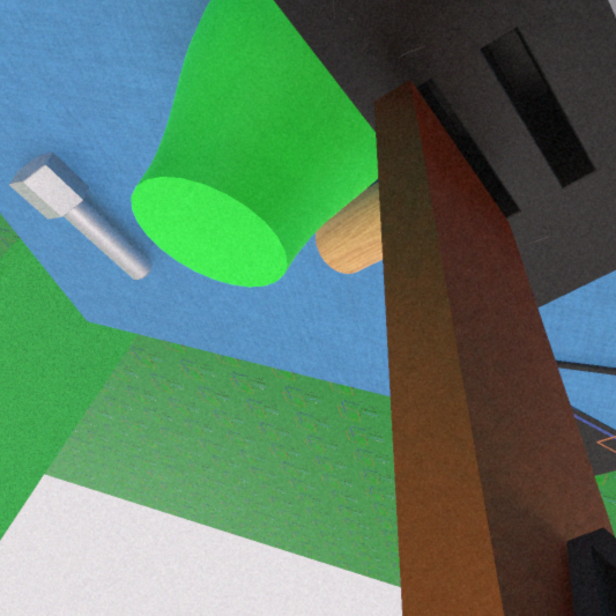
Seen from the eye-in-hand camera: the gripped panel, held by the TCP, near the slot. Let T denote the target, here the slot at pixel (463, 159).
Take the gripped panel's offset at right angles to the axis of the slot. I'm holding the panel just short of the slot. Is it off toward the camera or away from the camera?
It's off toward the camera.
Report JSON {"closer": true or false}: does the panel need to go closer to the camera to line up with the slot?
{"closer": false}
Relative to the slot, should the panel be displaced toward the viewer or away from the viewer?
Away from the viewer
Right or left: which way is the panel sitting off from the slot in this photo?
left
